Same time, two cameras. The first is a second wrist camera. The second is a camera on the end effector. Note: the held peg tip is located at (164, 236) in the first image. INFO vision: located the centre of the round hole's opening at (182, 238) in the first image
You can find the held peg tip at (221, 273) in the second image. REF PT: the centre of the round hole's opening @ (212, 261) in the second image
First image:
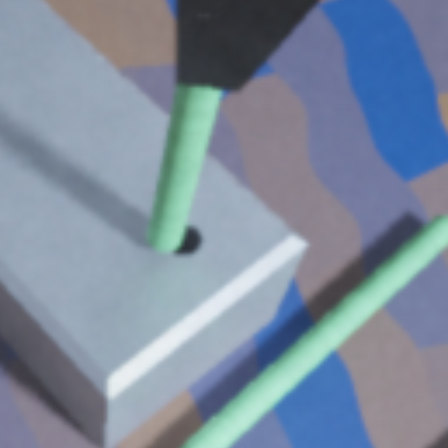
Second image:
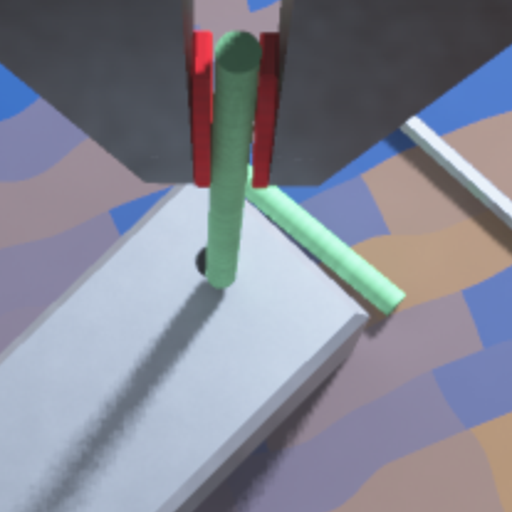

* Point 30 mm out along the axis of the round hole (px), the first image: (210, 94)
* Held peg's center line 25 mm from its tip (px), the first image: (190, 122)
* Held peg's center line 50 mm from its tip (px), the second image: (231, 139)
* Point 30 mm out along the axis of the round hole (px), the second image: (212, 197)
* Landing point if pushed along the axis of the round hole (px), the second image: (221, 278)
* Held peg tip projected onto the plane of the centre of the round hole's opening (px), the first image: (162, 245)
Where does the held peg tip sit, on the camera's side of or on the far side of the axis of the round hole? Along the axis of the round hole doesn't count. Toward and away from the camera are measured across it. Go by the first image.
Camera's side
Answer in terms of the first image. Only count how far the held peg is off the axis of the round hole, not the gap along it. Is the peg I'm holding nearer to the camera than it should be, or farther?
It's nearer than it should be.
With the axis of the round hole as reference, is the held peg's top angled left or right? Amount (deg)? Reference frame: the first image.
Right, 2 degrees
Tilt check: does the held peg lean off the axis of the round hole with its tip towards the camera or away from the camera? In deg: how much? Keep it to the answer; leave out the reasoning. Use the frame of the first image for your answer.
Away, 1 degree
